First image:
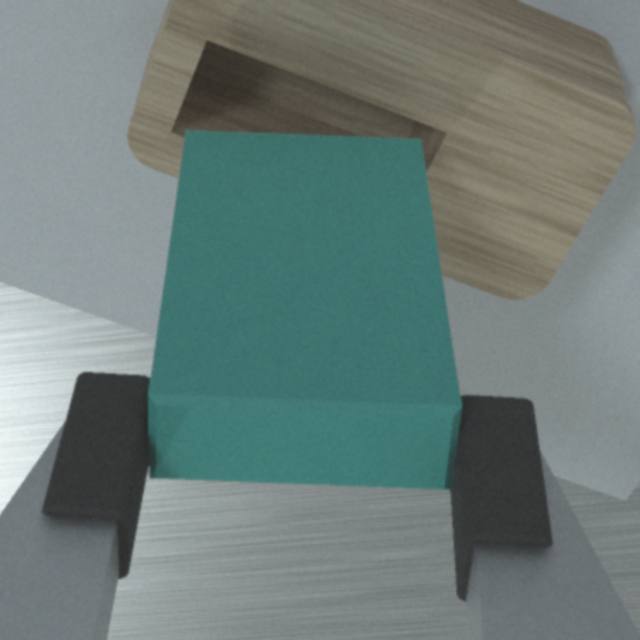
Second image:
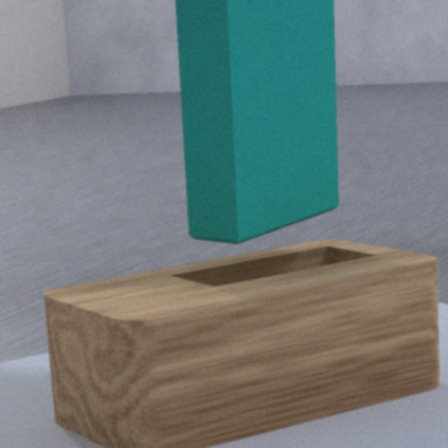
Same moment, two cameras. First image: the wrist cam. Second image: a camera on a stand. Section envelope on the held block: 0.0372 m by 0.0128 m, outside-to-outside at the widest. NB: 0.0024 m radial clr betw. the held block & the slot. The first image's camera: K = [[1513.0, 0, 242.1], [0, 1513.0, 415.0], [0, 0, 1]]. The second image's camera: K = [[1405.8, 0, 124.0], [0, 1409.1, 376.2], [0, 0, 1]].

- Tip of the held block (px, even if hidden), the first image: (301, 168)
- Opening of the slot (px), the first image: (308, 132)
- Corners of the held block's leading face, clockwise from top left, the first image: (192, 133), (414, 141), (407, 202), (191, 194)
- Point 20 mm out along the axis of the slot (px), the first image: (303, 192)
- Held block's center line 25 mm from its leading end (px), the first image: (301, 244)
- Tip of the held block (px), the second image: (266, 224)
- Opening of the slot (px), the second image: (274, 265)
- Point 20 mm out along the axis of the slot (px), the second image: (269, 171)
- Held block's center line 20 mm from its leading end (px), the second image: (262, 130)
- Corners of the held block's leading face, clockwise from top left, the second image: (195, 239), (292, 206), (332, 210), (237, 244)
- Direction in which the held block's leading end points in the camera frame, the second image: [0.07, 0.95, 0.31]
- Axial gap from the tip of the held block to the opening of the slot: 9 mm
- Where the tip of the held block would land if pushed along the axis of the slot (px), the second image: (268, 264)
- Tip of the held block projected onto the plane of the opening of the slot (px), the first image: (303, 143)
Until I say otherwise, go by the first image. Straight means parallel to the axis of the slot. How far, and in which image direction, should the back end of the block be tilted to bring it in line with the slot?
2° to the left
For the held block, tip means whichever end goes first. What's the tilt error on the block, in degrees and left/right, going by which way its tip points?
2° left
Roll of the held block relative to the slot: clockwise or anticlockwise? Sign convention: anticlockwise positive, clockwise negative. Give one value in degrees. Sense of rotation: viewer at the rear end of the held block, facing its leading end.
19
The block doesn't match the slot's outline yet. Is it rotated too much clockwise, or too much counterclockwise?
It's rotated too much counterclockwise.
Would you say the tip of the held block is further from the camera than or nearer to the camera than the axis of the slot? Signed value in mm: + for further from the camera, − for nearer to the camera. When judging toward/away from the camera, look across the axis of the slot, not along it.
2
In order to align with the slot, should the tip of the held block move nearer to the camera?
Yes
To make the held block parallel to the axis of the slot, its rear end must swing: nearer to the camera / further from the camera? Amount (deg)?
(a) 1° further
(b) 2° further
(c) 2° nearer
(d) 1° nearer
b
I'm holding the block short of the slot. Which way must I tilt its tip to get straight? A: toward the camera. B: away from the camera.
A
